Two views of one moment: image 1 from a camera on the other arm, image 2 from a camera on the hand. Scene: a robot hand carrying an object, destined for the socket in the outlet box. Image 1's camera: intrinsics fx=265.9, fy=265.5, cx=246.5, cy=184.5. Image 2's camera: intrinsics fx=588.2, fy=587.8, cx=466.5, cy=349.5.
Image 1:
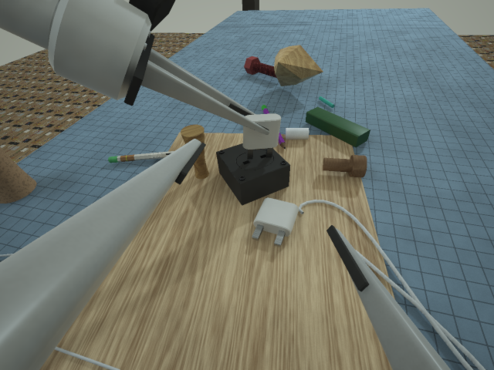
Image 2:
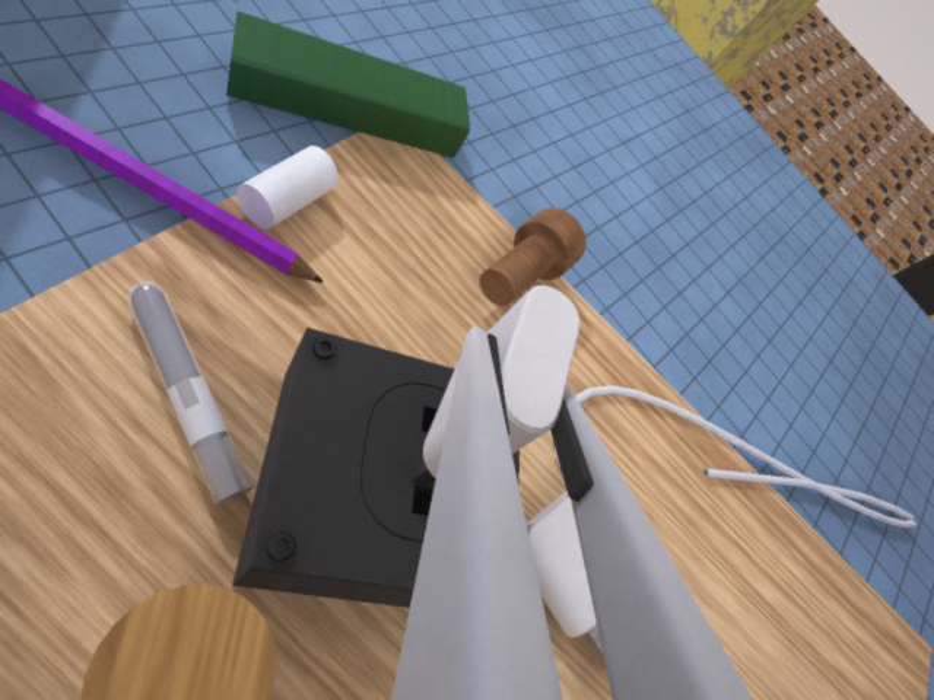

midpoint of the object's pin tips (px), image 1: (259, 157)
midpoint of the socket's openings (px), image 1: (254, 159)
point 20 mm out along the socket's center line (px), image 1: (254, 144)
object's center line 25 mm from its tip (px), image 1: (260, 138)
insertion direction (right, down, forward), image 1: [0.06, 0.74, 0.68]
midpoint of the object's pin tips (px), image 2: (435, 440)
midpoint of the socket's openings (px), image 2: (427, 458)
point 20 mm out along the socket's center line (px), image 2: (458, 435)
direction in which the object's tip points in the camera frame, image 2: [-0.48, 0.47, 0.74]
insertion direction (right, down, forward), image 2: [-0.43, 0.42, 0.80]
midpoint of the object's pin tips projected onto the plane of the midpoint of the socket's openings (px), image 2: (433, 441)
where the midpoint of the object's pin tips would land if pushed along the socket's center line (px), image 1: (259, 158)
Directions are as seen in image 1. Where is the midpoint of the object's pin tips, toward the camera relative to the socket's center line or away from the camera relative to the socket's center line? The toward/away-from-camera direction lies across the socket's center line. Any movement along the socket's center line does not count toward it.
away
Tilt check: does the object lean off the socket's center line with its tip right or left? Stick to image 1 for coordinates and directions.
left
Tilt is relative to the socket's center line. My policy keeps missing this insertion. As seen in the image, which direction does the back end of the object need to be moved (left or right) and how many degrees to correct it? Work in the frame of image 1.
Left, 5.0 degrees
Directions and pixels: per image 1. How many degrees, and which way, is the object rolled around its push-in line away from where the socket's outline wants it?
17.0° clockwise.
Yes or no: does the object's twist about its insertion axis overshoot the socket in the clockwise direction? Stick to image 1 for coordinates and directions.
Yes
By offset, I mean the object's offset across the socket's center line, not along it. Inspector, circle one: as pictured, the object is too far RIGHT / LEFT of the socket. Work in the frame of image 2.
Right
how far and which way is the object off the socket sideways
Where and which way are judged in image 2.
1.6 mm right
